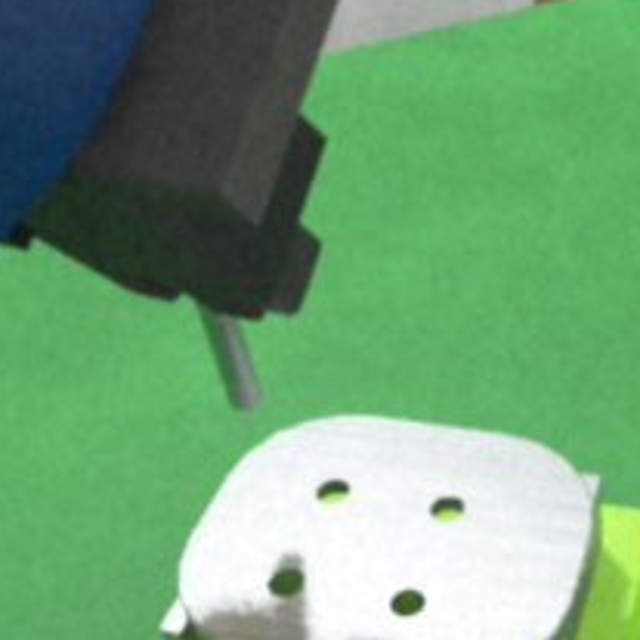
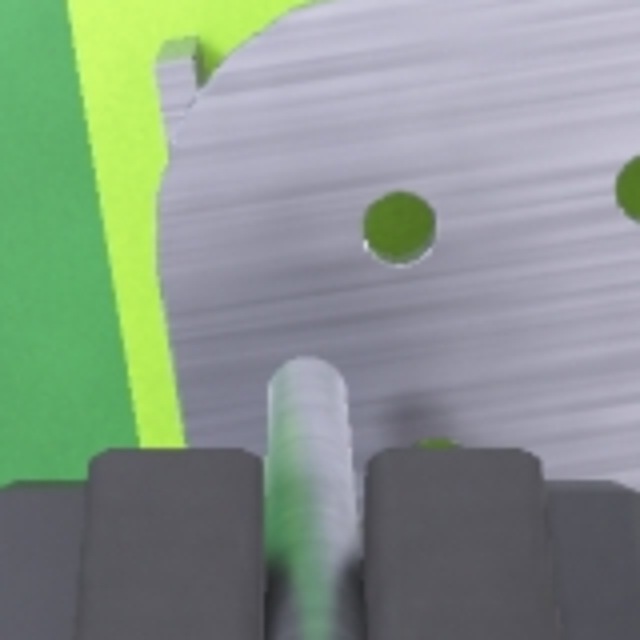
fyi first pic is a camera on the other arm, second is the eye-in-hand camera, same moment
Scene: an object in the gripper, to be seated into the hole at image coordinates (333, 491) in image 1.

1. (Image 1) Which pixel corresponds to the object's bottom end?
(246, 398)

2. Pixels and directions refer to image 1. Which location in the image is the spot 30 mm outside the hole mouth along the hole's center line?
(301, 341)

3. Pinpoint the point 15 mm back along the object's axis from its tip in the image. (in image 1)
(220, 322)

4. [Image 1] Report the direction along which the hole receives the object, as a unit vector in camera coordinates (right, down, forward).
[0.06, 0.79, 0.61]

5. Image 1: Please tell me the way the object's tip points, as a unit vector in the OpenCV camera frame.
[0.10, 0.74, 0.66]

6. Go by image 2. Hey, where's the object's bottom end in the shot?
(307, 394)

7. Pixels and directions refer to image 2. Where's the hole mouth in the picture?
(399, 228)

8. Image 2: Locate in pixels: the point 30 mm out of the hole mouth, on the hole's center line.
(433, 333)

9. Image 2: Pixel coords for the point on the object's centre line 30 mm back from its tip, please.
(315, 620)

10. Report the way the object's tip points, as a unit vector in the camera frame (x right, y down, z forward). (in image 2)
[0.00, -0.17, 0.99]

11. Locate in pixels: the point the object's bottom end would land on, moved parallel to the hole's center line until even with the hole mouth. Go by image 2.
(301, 308)

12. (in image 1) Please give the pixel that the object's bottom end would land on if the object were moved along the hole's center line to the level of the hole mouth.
(273, 505)

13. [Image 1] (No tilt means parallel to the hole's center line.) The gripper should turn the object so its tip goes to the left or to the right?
So the tip goes to the left.

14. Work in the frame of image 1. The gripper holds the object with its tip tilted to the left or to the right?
The tip is tilted to the right.

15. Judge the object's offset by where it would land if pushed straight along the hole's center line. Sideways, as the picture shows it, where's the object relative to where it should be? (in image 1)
Too far left

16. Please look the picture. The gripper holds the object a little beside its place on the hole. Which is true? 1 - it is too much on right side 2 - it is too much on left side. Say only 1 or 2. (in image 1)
2

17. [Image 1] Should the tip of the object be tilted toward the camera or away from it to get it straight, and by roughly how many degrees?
Toward the camera, 3.1°

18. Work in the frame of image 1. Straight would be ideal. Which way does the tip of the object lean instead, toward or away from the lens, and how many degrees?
Away from the lens, 3.1°
